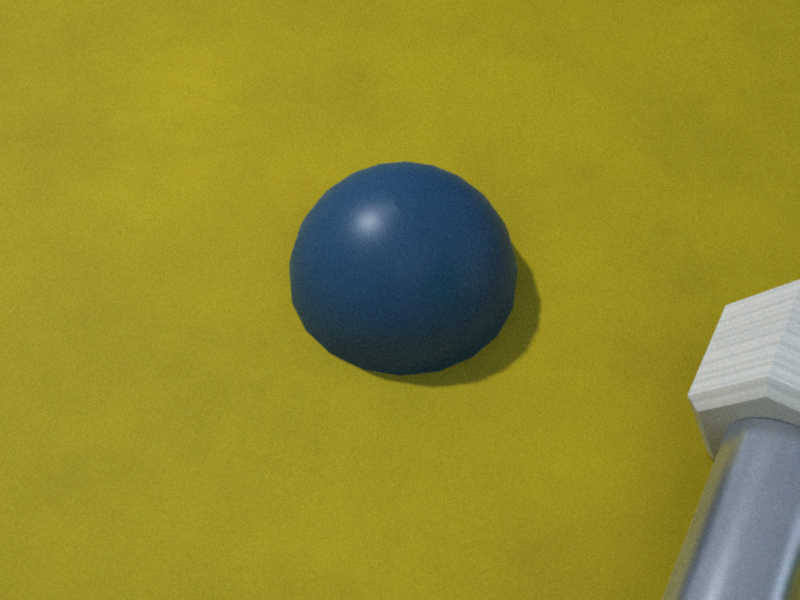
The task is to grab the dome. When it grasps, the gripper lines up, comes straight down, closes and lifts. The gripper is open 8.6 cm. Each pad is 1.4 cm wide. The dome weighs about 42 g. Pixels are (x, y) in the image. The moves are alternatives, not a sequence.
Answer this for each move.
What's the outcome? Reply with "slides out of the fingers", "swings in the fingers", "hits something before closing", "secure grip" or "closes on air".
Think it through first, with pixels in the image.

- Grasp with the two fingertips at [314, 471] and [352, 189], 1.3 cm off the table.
Way in: a finger hits the dome at [378, 166].
Answer: hits something before closing

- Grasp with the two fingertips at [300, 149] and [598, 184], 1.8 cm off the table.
Way in: clear.
The fingers overlap it by 0.7 cm from their tips.
They meet a corner or a slope.
That's too steep for friction to hold.
Answer: slides out of the fingers
